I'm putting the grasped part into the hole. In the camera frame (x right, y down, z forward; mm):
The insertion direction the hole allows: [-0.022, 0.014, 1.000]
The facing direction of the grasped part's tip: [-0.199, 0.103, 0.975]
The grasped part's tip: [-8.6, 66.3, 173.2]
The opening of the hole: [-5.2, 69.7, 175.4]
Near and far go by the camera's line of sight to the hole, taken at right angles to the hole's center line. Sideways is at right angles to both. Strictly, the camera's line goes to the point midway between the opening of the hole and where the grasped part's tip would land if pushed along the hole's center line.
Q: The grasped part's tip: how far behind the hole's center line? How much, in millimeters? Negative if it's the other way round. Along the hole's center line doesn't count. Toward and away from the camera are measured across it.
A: -3.2
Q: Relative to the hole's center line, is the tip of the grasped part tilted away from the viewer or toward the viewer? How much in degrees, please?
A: away, 6 degrees
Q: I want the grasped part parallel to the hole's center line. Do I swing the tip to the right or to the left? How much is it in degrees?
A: right, 10 degrees
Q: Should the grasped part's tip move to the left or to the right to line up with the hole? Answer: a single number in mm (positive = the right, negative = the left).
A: 3.6
